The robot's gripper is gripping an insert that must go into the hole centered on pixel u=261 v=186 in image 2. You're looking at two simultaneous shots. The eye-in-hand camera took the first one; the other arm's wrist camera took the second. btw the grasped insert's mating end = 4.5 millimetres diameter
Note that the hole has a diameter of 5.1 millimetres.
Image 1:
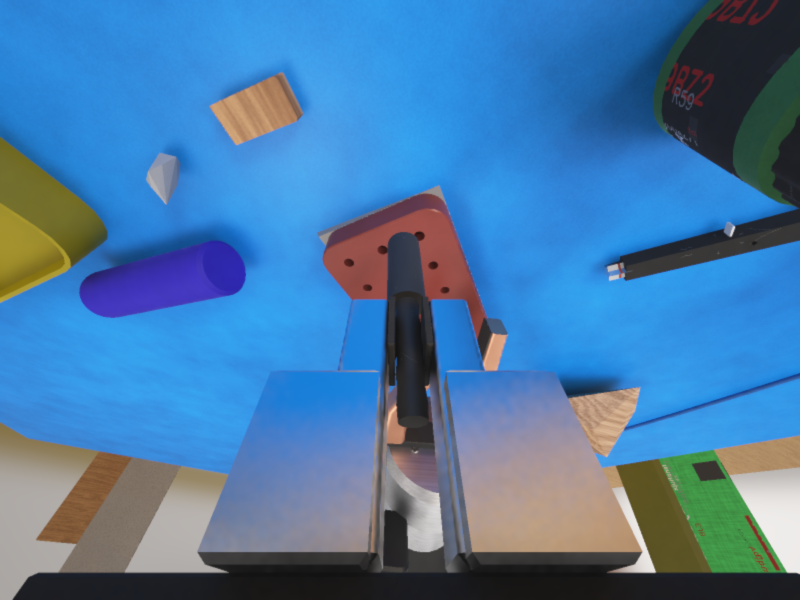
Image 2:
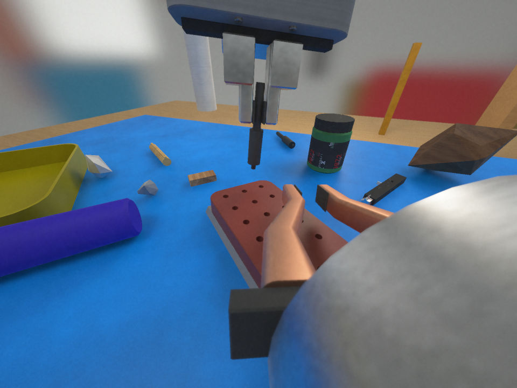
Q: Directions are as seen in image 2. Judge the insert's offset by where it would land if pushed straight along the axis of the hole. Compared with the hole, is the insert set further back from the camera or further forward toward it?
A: Further back

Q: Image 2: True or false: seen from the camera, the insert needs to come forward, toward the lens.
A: True

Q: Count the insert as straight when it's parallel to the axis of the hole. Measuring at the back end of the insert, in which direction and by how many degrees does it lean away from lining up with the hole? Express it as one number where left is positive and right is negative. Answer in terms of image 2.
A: -2°

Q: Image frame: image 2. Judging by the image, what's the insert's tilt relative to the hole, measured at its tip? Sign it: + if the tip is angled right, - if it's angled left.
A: -2°

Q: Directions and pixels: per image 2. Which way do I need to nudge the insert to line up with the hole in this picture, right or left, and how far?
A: Right, 9.0 mm

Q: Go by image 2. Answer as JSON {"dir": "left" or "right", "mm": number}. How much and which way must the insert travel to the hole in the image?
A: {"dir": "right", "mm": 9.0}

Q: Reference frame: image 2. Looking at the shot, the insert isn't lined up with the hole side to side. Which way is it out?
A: Left
